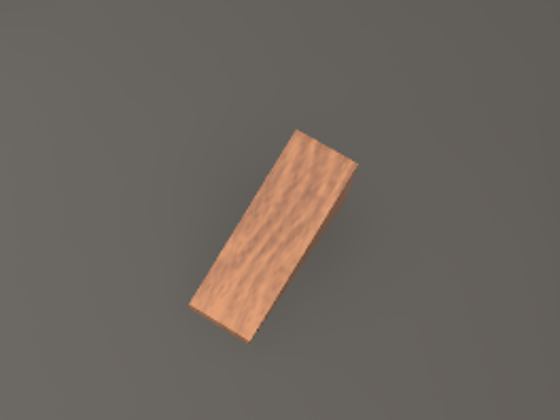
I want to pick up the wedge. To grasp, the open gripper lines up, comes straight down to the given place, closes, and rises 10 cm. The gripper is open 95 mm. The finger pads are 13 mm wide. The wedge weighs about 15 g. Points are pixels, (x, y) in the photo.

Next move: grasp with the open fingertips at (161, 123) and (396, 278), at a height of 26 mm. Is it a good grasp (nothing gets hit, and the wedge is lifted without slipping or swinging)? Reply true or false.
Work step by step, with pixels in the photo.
Way in: clear.
Between the pads: nothing. They close 4 mm short of it.
Answer: false
